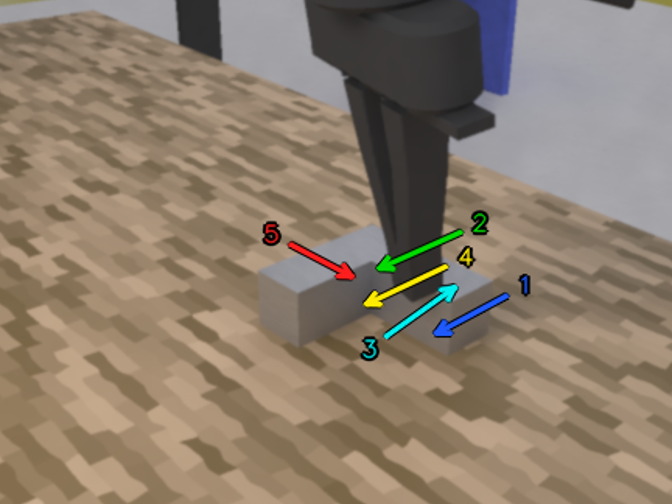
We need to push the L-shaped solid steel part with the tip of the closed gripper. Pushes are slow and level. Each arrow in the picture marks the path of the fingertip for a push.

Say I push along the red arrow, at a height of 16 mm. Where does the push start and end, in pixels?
From (290, 244) to (351, 276)

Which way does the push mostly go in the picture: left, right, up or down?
right

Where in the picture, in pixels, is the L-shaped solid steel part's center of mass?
(374, 288)

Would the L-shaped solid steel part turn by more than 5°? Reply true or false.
false
